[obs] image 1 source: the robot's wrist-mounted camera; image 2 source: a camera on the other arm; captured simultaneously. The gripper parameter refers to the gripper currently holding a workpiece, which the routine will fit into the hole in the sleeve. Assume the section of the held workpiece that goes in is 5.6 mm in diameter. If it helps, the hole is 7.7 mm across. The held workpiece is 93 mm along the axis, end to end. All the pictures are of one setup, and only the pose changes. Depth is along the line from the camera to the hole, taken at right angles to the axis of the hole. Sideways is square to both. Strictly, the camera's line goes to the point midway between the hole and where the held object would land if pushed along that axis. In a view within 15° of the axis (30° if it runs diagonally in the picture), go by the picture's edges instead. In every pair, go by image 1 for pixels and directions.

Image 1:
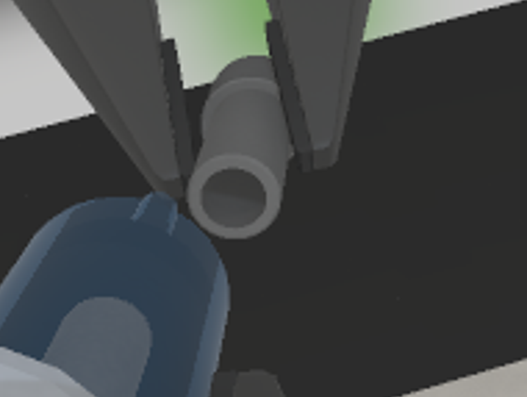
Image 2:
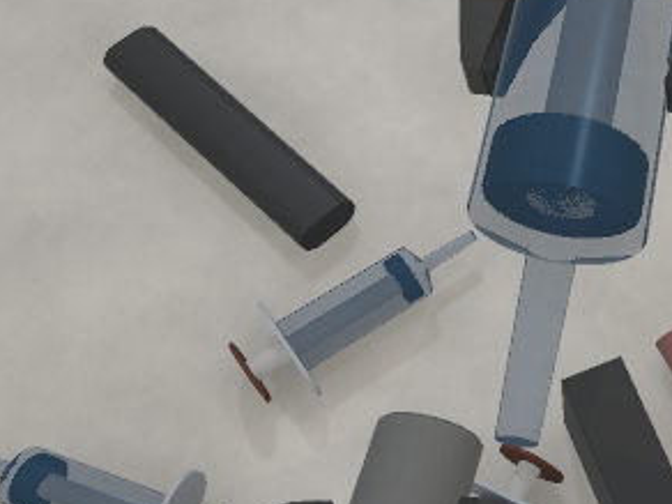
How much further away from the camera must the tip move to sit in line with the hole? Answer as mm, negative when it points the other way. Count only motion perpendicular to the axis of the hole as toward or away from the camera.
-4.0
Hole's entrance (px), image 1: (233, 198)
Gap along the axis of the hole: 0.4 mm

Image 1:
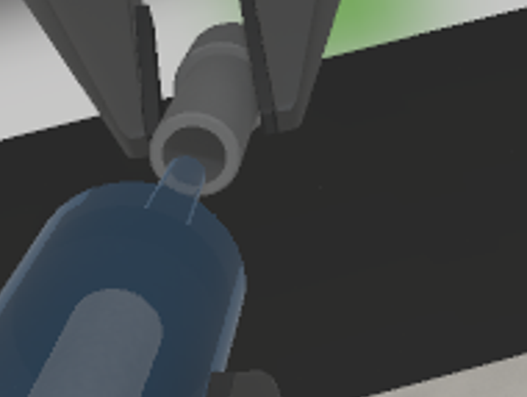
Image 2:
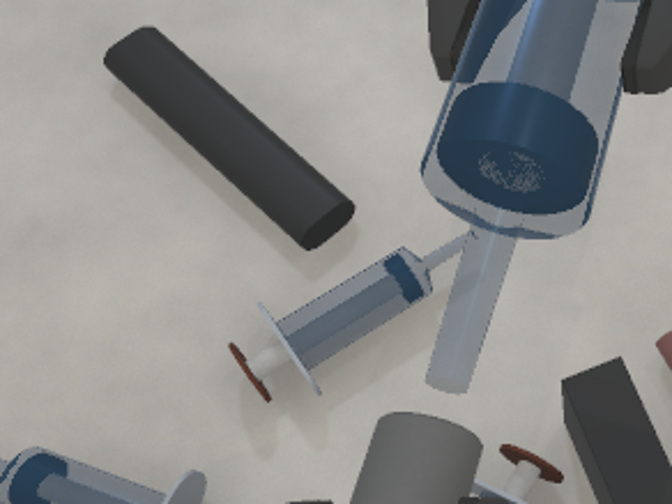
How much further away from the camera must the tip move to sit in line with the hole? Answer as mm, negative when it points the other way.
0.0
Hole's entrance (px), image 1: (194, 156)
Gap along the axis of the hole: 5.2 mm

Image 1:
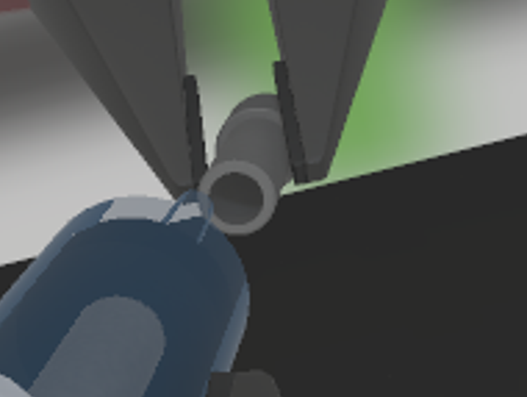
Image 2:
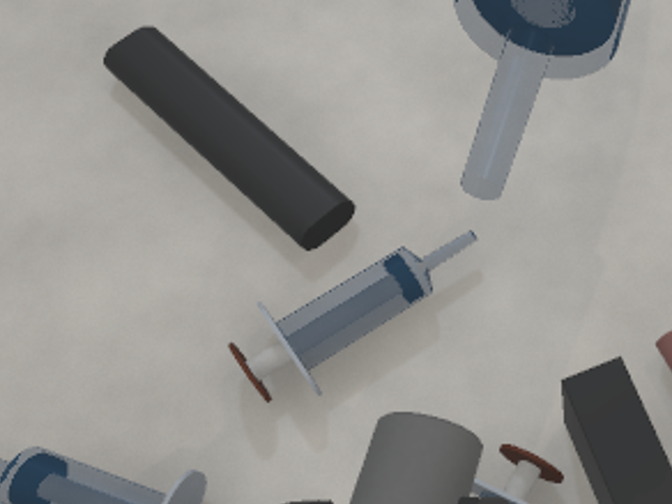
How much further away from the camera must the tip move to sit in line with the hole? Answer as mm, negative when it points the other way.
6.4
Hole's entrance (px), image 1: (236, 198)
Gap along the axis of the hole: 25.1 mm

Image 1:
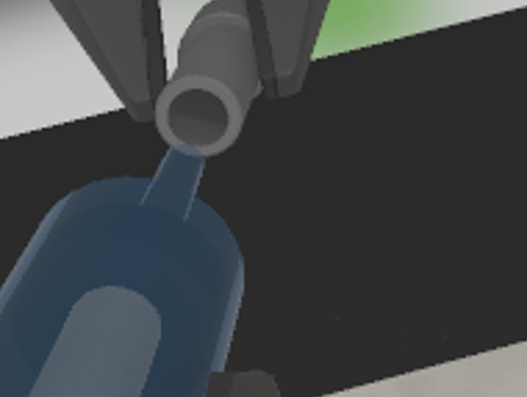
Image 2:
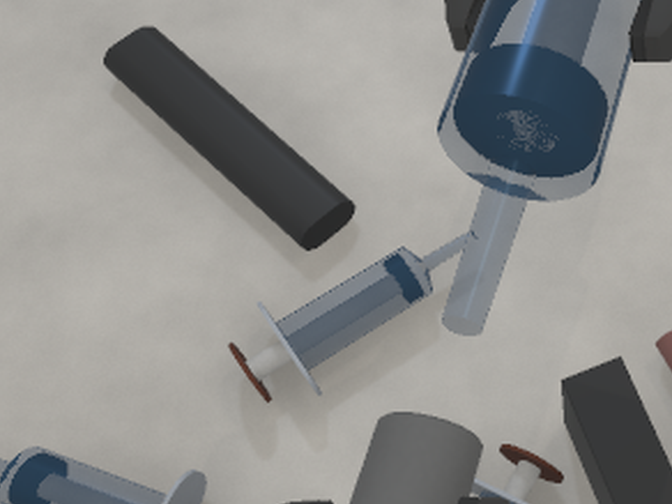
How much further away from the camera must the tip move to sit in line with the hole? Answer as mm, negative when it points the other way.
-0.2
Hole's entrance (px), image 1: (197, 117)
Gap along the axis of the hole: 12.3 mm

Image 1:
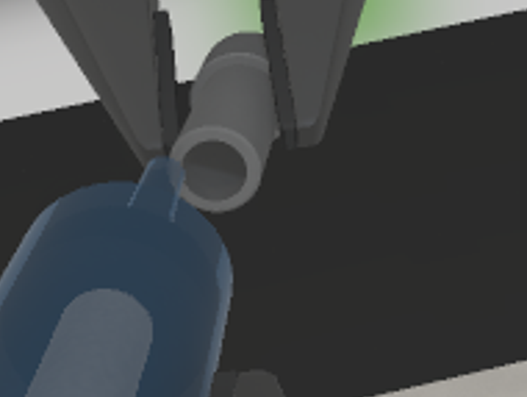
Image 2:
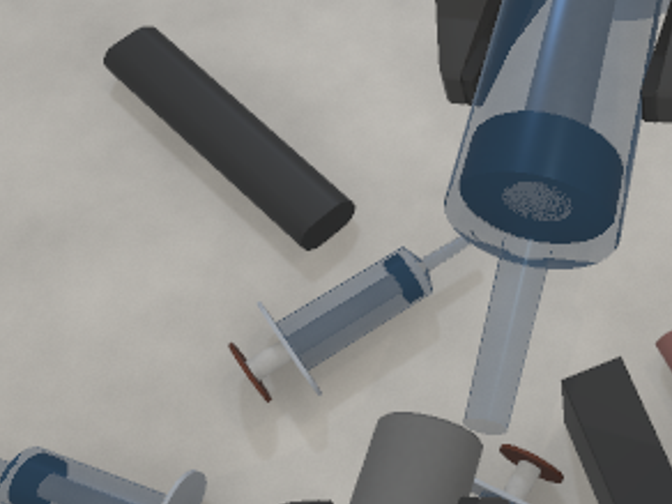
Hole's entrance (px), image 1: (214, 170)
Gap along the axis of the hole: 1.2 mm
